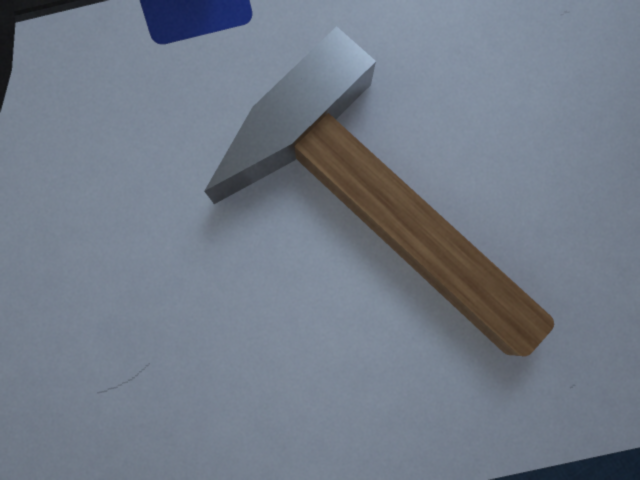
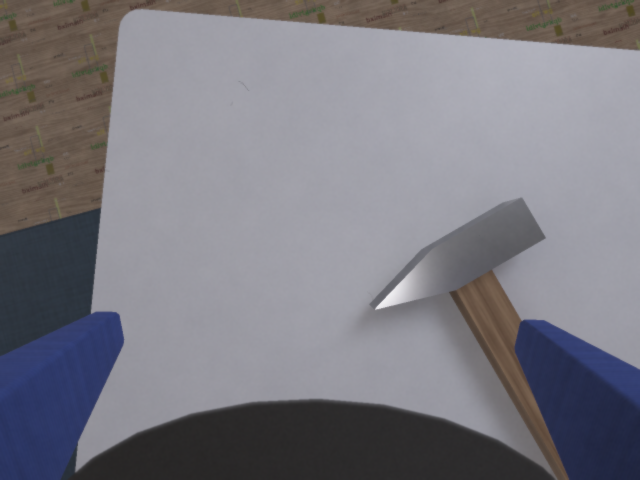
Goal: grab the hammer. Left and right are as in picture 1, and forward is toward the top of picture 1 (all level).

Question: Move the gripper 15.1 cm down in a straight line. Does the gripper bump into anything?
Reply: Yes.
